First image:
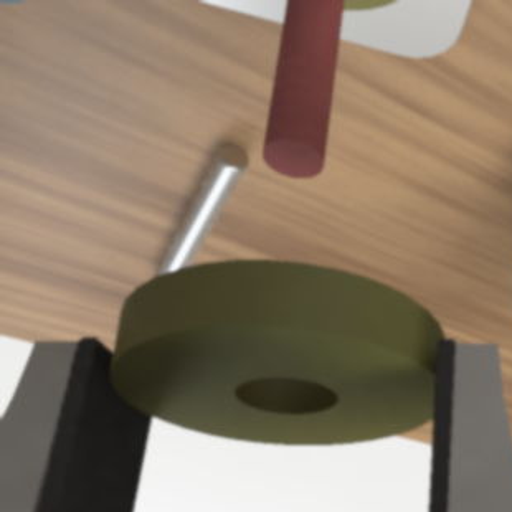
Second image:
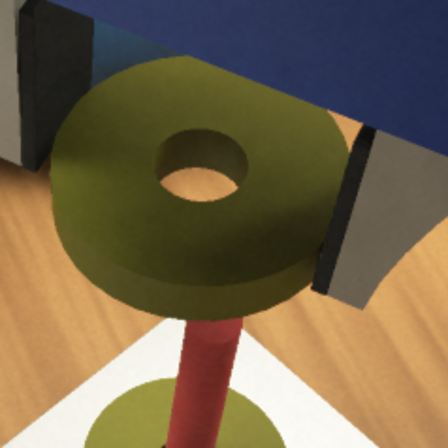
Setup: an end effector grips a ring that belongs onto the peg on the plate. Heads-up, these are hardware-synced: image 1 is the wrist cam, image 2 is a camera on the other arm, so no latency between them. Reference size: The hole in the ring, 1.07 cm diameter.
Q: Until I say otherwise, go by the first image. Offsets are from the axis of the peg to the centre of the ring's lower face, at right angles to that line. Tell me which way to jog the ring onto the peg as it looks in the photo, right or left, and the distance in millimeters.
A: Left, 2.5 millimeters

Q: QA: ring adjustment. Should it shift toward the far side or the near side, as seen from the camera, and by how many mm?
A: Far side, 4.3 mm

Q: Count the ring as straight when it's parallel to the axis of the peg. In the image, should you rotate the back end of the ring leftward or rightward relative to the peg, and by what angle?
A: Leftward, 3°

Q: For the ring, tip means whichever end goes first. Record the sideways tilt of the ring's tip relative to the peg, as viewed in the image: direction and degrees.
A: Left, 3°

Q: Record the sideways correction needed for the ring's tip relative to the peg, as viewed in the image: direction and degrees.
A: Right, 3°
